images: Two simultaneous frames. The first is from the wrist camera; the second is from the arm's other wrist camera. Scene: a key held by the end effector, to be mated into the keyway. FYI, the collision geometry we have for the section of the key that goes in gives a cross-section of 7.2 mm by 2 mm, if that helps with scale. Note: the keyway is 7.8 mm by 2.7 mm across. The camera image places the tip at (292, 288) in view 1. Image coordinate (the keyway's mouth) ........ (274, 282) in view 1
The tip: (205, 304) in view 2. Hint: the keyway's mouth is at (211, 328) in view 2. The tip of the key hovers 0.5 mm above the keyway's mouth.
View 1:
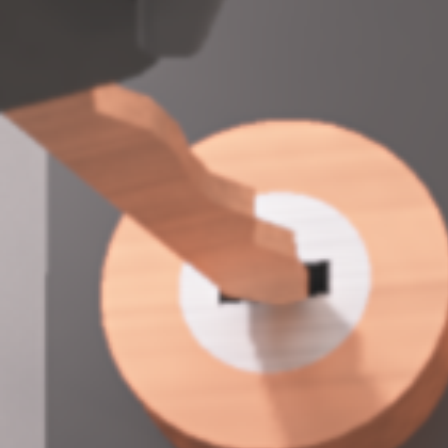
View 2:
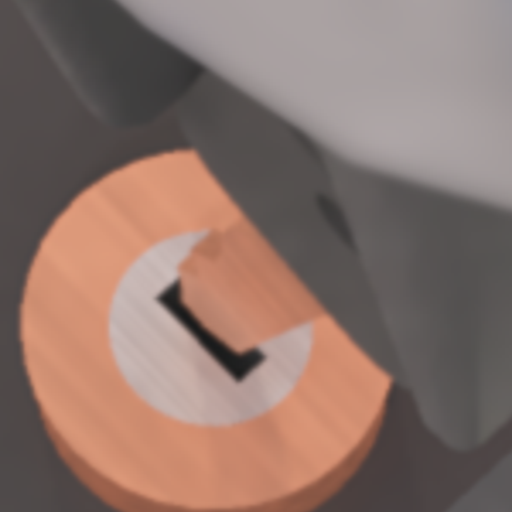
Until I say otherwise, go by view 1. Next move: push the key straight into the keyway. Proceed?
Not yet. Tilt the key's tail end 15 degrees right and 6 degrees toward the camera, pivoting on its tip. Shift the key 1 mm left and 1 mm away from the camera. Then push it straight in.
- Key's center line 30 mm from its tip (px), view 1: (74, 99)
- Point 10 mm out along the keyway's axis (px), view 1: (250, 223)
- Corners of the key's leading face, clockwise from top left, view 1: (278, 277), (306, 271), (307, 298), (278, 304)
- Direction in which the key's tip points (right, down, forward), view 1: [0.45, 0.27, 0.85]
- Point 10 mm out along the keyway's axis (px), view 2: (208, 278)
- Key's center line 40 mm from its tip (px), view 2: (333, 227)
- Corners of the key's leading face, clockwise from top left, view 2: (183, 301), (205, 281), (227, 306), (205, 326)
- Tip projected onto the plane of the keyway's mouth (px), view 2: (205, 306)
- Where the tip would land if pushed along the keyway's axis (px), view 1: (293, 290)
